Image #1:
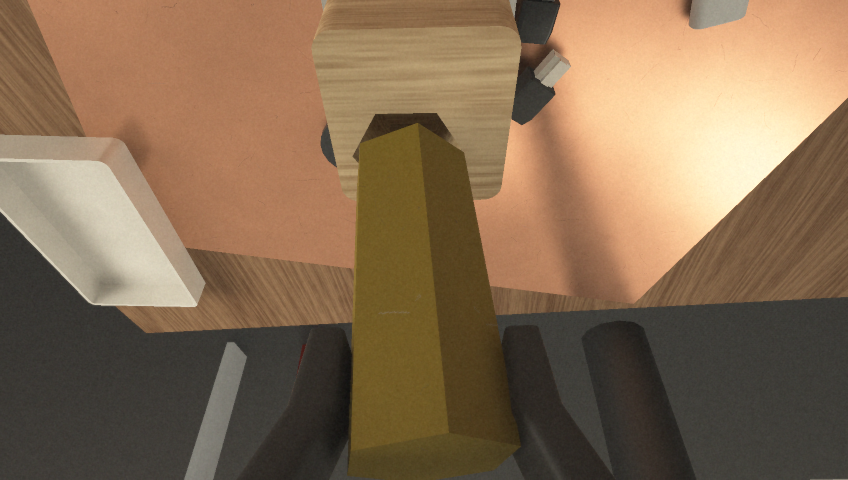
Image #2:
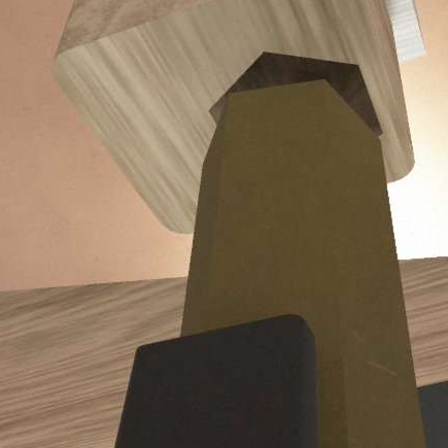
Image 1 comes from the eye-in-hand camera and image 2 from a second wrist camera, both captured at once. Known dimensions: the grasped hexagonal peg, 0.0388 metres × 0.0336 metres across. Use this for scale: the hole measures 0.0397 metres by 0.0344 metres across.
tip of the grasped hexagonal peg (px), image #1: (408, 170)
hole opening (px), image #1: (408, 155)
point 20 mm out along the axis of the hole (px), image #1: (407, 195)
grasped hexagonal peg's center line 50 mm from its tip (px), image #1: (418, 298)
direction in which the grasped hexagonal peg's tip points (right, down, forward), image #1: [-0.07, -0.77, 0.63]
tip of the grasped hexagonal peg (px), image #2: (290, 152)
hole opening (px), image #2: (296, 122)
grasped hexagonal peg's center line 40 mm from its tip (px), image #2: (290, 293)
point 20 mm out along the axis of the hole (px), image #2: (297, 185)
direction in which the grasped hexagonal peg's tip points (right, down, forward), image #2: [0.01, -0.71, 0.70]
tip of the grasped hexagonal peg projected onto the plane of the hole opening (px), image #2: (290, 122)
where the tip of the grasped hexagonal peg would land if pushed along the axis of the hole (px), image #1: (409, 152)
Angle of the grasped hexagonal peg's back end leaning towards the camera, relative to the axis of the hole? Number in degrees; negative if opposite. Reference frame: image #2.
+4
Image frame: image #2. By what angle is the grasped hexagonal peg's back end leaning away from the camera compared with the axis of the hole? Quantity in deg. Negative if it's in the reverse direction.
-4
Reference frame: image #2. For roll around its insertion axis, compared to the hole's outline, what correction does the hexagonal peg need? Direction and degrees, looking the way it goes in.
Clockwise 19°
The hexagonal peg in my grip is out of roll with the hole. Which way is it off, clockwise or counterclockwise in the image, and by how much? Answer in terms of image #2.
Counterclockwise, by 19°.
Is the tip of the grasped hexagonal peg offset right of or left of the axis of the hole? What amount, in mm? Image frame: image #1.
right, 0.3 mm
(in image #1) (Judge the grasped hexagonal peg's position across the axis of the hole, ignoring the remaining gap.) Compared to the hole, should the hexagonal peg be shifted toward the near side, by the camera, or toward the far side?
Toward the far side, 1.5 mm.
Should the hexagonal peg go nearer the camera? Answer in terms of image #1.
No
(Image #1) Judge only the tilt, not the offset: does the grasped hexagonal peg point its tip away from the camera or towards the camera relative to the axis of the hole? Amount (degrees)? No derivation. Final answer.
towards, 1°
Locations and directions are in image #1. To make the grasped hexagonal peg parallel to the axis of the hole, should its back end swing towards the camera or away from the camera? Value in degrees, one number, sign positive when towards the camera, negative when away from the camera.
+1
